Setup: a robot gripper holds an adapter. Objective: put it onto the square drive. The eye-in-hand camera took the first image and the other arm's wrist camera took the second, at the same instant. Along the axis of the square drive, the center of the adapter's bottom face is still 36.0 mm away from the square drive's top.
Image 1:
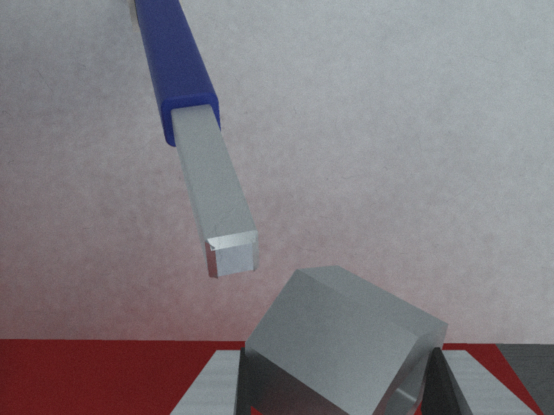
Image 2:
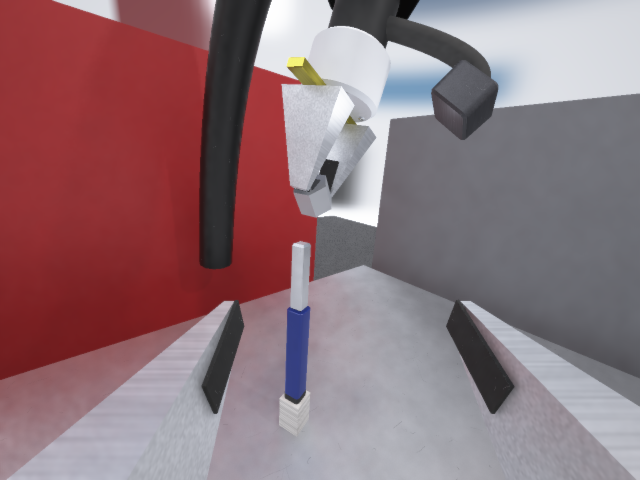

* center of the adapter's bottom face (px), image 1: [291, 330]
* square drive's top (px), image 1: [234, 260]
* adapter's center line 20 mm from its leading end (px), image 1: [390, 391]
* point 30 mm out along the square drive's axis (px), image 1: [265, 361]
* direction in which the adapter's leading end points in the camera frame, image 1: [-0.77, -0.39, 0.51]
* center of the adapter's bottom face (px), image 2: [316, 206]
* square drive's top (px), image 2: [301, 243]
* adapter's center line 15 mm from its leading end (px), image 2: [312, 191]
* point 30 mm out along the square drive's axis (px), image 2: [303, 210]
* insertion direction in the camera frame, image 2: [-0.06, 0.96, 0.28]
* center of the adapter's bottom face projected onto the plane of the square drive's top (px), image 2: [314, 247]
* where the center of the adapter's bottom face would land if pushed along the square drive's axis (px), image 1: [246, 207]

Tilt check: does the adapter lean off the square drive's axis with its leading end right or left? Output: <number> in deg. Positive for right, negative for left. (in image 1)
-35

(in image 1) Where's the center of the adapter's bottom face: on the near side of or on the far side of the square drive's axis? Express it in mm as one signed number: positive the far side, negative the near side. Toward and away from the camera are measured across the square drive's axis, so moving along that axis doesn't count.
-14.3

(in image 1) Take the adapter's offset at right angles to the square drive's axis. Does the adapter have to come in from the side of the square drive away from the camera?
No

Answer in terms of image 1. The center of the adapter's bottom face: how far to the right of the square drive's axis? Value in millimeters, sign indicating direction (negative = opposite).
6.4

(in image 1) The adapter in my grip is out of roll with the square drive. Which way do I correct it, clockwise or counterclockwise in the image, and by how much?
Counterclockwise, by 4°.

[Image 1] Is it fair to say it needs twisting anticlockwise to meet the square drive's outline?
Yes

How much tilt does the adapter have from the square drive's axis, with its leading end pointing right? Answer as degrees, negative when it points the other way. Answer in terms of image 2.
17

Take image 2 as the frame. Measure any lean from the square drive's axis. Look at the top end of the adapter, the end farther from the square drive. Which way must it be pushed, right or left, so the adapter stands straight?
Right
